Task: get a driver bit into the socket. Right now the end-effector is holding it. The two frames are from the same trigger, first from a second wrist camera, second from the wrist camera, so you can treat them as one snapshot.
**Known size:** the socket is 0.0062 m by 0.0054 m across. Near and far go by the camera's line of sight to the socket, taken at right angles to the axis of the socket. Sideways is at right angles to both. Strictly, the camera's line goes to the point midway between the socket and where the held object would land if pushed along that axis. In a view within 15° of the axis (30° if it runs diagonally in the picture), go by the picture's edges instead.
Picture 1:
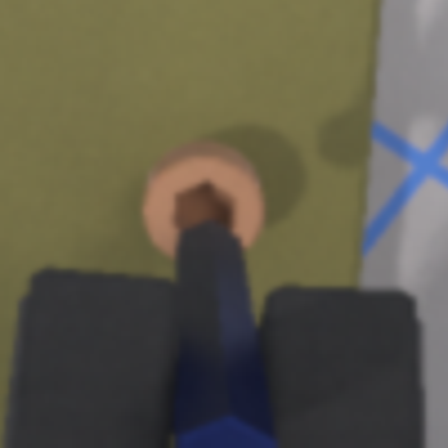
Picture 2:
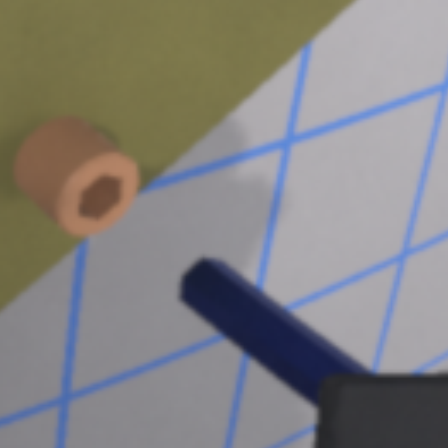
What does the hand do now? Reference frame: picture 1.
It's lined up and straight, so guide it straight in.
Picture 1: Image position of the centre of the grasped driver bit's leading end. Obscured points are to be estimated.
[207, 251]
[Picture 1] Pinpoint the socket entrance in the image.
[204, 212]
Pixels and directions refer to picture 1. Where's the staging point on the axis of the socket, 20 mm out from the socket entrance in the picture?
[208, 266]
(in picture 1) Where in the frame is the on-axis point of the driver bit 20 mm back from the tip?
[213, 316]
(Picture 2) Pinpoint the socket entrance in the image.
[100, 197]
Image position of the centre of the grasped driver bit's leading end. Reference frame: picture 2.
[197, 277]
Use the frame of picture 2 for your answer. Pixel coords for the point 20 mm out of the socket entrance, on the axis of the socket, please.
[230, 304]
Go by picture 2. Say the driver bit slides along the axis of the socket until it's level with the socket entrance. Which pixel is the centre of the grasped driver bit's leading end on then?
[101, 196]
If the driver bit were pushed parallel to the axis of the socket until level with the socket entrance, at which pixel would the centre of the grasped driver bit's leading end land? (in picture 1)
[204, 211]
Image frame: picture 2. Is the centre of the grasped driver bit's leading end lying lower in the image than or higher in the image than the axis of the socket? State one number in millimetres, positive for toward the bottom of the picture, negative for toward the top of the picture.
-0.1
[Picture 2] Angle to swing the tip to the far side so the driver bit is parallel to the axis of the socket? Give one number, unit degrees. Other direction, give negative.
0
